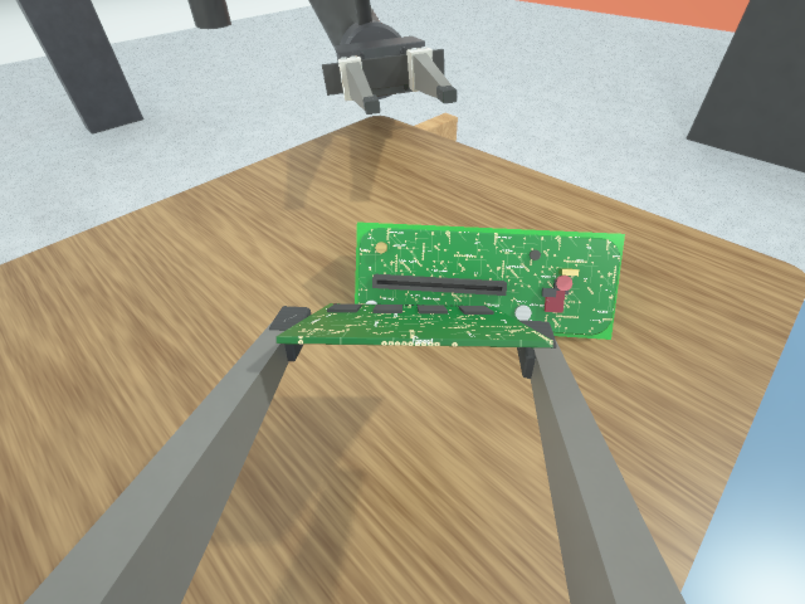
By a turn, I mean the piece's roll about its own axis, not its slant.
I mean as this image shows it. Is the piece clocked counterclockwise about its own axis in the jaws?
yes
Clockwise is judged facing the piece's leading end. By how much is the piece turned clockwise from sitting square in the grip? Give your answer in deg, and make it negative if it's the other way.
2
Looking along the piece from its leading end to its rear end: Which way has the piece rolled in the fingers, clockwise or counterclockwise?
clockwise
